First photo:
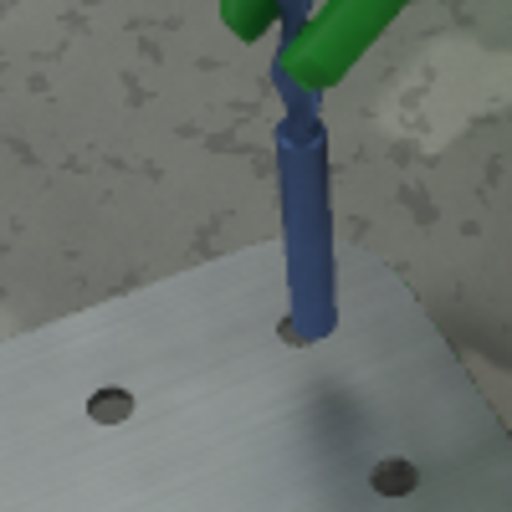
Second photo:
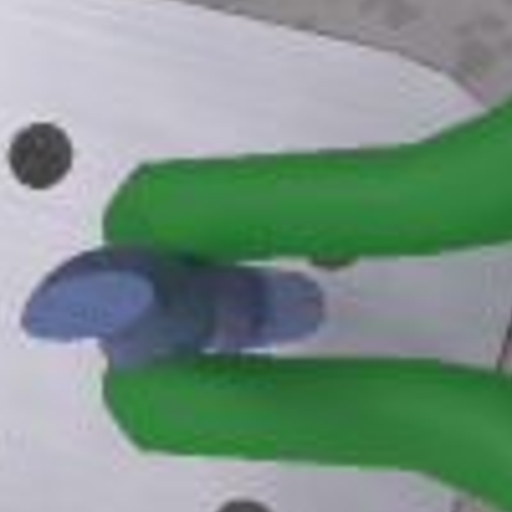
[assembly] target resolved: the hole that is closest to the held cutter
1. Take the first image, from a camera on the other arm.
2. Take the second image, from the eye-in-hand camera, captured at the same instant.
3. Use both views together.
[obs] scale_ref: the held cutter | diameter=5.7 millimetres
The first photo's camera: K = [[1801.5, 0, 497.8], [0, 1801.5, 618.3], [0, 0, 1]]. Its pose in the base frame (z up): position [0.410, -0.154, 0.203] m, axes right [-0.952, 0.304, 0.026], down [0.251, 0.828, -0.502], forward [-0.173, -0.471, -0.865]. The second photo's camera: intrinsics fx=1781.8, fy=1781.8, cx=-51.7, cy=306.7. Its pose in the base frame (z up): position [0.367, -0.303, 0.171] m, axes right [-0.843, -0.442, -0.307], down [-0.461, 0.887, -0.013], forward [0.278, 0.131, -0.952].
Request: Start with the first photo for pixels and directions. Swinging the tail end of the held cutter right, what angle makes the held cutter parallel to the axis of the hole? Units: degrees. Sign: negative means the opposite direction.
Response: -1

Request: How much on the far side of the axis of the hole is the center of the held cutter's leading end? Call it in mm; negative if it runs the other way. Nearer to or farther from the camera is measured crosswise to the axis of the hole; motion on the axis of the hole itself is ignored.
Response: -6.4

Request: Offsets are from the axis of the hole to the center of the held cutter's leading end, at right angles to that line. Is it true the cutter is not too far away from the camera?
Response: Yes

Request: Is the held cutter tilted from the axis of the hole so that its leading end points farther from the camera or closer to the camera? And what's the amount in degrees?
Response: 0°

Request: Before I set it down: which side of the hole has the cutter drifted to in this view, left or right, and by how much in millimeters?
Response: Right, 1.8 millimeters

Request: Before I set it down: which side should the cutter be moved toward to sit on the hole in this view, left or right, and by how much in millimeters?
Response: Left, 1.8 millimeters
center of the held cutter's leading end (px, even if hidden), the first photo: (314,324)
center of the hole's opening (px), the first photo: (300,328)
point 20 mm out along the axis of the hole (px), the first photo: (288,222)
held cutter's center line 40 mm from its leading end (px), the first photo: (297,80)
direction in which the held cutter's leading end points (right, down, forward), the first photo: [-0.04, 0.50, 0.86]
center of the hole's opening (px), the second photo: (332,234)
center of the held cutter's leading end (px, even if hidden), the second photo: (290,307)
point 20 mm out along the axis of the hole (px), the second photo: (304,220)
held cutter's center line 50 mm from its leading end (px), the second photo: (185,307)
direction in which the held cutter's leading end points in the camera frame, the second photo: [0.30, 0.00, 0.96]
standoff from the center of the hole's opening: 8.4 mm
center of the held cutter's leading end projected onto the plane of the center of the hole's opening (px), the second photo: (302,308)
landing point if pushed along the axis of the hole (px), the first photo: (318,366)
